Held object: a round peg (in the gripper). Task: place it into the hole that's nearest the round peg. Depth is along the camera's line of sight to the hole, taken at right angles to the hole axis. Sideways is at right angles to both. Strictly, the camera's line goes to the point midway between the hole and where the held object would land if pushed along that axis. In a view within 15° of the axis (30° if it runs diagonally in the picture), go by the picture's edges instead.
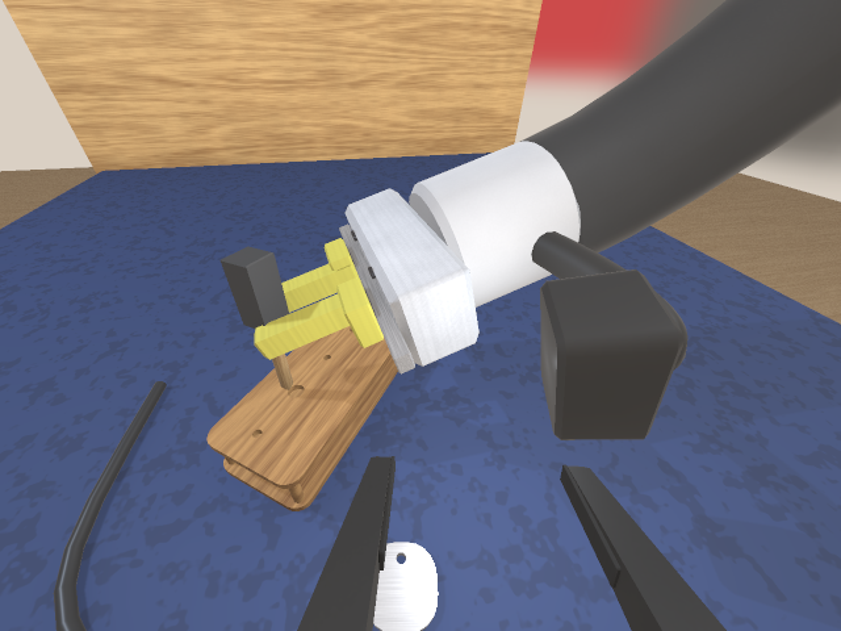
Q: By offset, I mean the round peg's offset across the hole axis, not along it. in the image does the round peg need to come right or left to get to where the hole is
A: right
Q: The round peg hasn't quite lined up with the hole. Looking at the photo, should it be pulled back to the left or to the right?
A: It should be pulled back to the right.
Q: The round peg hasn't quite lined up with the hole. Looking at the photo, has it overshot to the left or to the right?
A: It has overshot to the left.
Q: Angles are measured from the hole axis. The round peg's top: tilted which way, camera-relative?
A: Away from the camera.
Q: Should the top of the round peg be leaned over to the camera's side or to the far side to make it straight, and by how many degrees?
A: To the camera's side, 2 degrees.
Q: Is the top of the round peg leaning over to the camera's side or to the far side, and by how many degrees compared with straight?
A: To the far side, 2 degrees.
